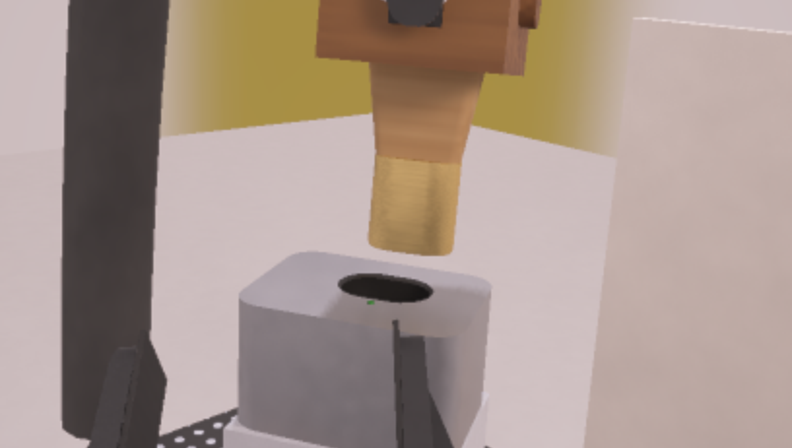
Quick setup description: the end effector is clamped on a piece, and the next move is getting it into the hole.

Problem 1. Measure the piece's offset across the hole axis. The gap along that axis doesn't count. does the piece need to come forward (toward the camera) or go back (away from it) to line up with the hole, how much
back, 5.8 mm
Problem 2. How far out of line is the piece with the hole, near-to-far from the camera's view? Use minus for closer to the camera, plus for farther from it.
-5.8 mm
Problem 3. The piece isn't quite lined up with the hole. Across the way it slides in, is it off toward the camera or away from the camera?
toward
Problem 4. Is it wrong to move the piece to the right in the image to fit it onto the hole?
Yes
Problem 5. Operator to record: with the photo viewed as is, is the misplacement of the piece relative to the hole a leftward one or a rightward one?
Rightward
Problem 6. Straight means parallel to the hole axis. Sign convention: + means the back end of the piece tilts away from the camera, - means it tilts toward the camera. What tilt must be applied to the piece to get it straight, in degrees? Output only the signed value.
-7
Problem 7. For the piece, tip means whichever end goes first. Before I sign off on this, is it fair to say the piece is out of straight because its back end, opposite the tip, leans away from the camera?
Yes
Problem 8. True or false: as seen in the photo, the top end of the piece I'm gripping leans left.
False
